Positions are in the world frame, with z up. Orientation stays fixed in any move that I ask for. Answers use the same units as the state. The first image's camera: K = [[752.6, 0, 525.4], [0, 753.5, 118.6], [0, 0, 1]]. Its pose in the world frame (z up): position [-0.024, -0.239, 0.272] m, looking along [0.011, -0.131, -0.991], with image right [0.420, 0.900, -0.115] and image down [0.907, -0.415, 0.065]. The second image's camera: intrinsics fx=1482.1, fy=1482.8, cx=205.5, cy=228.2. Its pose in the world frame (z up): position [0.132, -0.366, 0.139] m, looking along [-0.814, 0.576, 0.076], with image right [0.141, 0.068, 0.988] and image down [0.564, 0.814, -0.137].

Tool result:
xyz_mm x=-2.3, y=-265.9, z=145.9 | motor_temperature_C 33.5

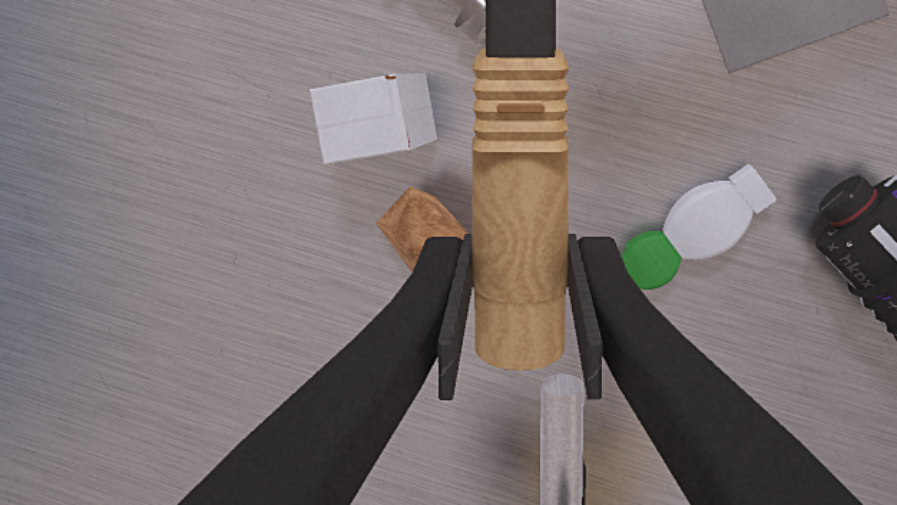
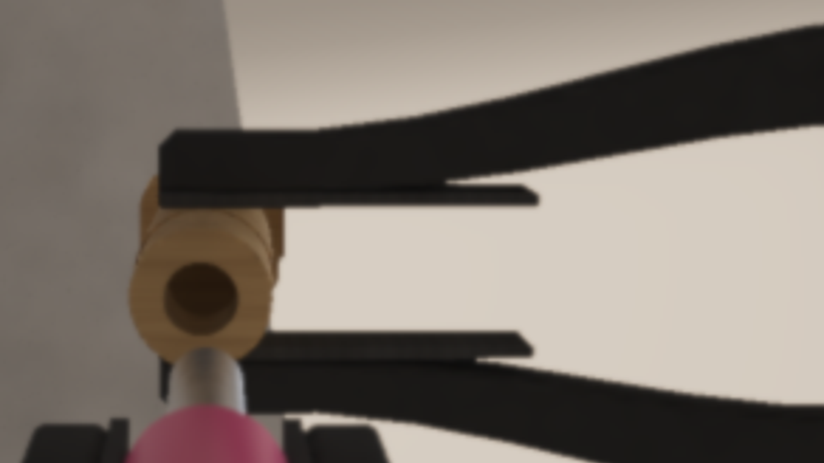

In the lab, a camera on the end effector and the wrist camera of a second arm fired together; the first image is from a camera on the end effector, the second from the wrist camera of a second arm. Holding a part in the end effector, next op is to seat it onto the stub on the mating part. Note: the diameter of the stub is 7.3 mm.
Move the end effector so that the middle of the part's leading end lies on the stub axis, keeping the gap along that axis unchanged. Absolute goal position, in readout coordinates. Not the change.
x=0.8, y=-259.5, z=145.6
